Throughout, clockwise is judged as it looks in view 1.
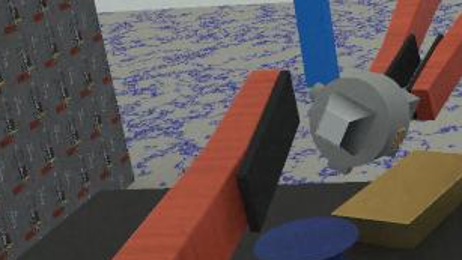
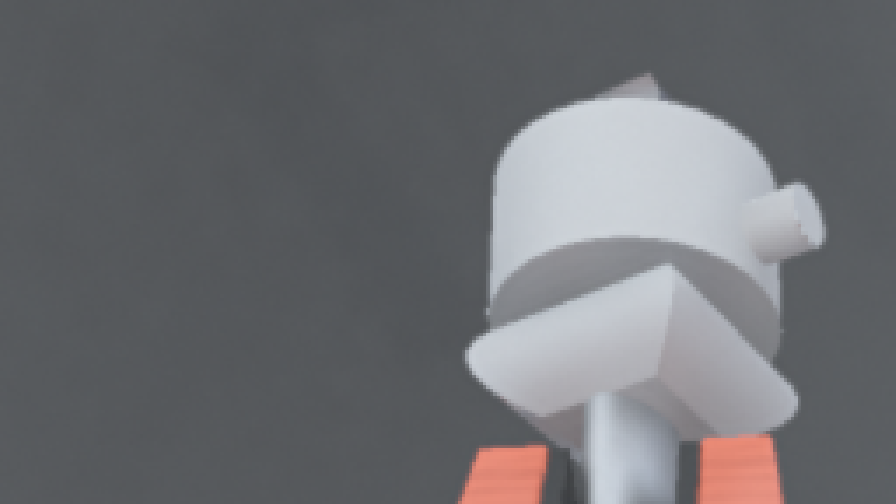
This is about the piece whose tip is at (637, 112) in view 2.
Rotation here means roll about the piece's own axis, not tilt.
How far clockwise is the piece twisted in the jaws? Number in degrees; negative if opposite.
27
